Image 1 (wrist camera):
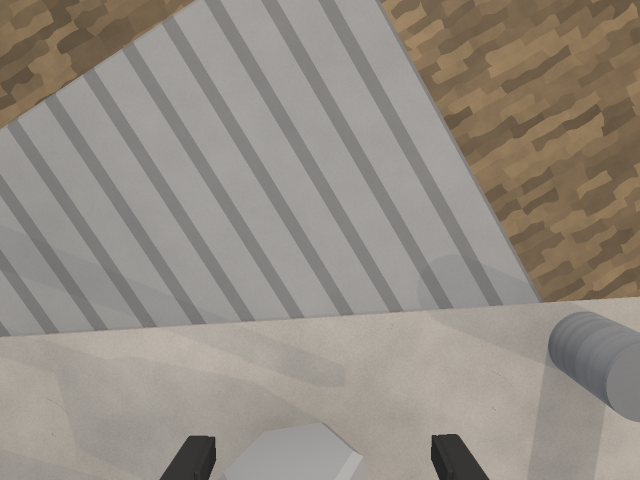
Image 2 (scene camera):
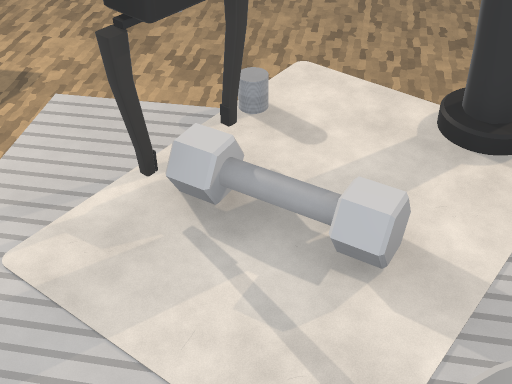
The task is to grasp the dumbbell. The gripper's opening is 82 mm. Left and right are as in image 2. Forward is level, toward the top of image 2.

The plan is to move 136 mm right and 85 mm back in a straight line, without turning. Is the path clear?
No
